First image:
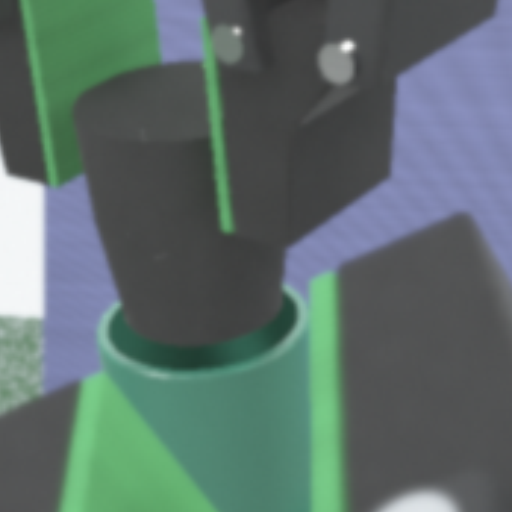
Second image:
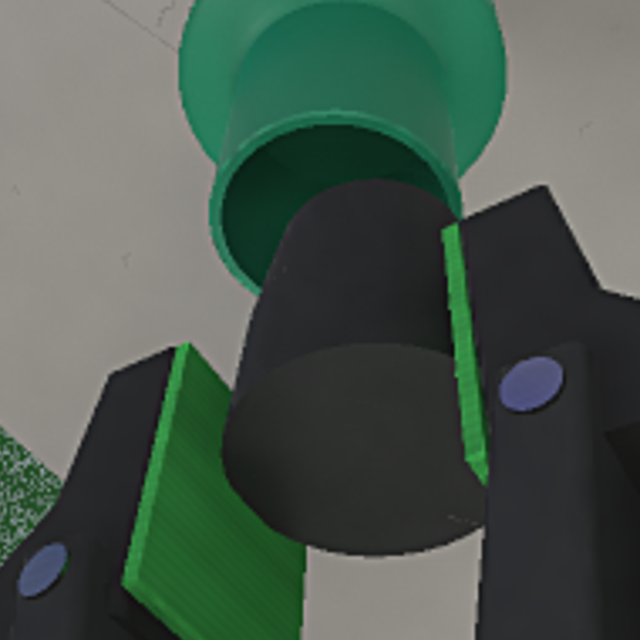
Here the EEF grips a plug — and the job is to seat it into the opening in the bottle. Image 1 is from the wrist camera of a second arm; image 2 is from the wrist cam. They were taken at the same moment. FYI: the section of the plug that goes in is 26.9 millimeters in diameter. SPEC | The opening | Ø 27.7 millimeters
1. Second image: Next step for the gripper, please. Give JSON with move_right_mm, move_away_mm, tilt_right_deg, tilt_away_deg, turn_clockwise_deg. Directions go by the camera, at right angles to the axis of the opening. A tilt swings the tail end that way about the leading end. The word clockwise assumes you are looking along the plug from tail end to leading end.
{"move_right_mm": -4.7, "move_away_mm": -1.2, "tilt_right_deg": 0, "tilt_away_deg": 0, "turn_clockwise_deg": 0}
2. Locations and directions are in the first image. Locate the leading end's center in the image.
[203, 305]
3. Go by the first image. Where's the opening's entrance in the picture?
[203, 320]
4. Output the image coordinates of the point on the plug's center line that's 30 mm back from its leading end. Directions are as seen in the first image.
[181, 105]
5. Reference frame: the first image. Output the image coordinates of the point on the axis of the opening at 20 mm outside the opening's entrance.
[188, 194]
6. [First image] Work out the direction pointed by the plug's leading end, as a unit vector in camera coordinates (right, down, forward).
[0.07, 0.89, 0.45]
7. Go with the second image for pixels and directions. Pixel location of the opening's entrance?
[335, 224]
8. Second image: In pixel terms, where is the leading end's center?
[374, 259]
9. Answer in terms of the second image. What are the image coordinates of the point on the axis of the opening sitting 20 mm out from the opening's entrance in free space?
[330, 333]
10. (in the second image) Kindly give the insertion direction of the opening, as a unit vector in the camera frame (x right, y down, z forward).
[0.00, -0.58, 0.82]
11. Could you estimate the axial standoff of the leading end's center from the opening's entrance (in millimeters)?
5.1 mm
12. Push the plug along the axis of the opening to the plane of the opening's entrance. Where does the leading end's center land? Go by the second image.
[374, 234]
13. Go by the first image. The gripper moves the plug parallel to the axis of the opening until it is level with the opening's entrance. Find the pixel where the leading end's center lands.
[207, 336]
